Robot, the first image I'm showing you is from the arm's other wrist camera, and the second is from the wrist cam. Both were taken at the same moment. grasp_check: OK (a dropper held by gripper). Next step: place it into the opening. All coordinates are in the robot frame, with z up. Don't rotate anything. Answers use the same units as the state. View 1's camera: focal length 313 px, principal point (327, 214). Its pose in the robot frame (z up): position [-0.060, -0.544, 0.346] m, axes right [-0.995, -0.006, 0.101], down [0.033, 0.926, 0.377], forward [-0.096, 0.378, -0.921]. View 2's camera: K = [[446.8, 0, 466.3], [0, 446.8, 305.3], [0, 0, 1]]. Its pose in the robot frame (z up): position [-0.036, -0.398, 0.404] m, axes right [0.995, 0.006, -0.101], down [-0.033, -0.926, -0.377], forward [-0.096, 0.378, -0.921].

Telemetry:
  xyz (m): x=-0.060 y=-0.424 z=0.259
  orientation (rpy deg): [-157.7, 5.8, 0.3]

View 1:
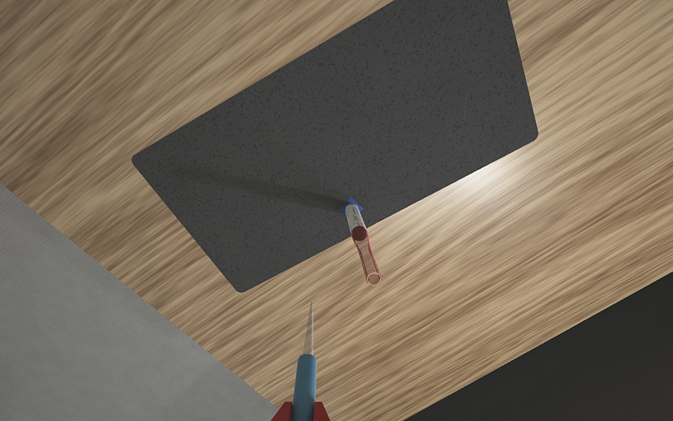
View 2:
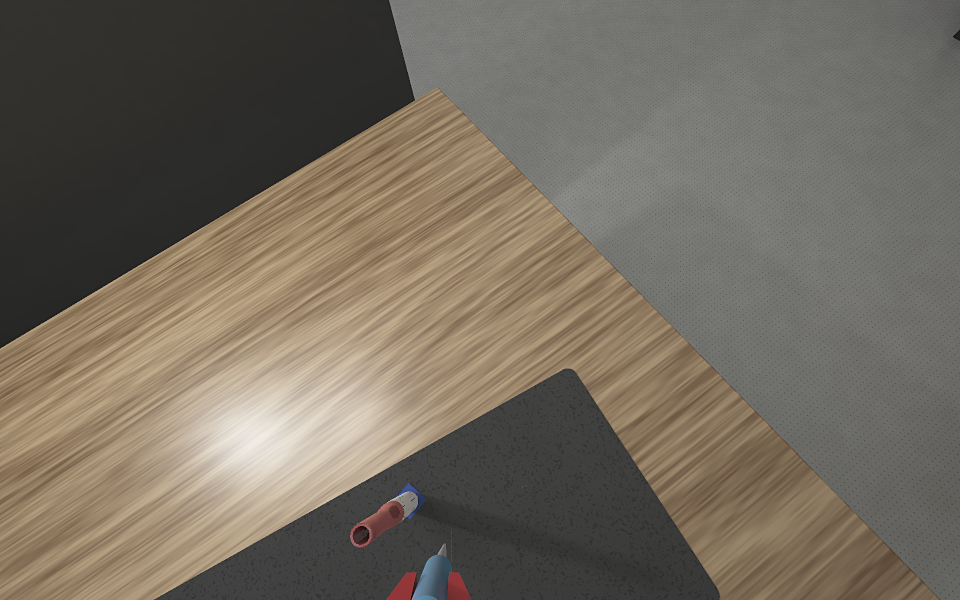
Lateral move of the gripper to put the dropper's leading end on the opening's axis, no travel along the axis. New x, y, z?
x=-0.103 y=-0.425 z=0.262
